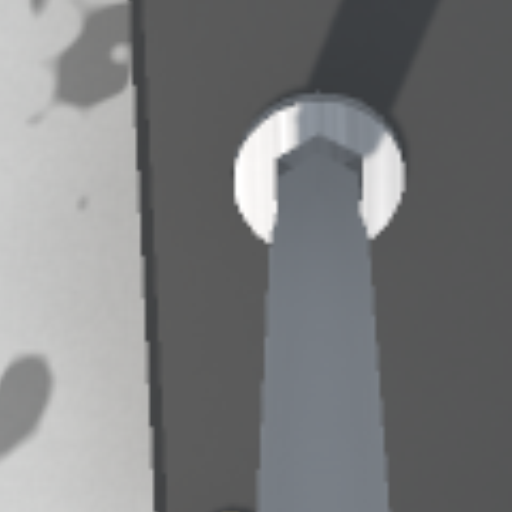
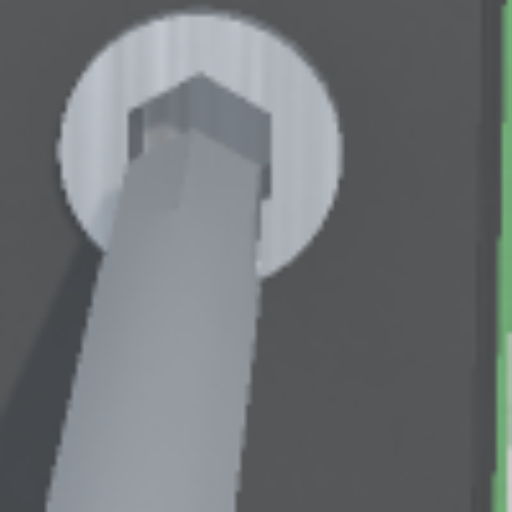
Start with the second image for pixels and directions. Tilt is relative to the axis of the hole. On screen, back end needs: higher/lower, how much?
Higher, 8°
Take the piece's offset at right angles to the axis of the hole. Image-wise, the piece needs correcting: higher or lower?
Higher
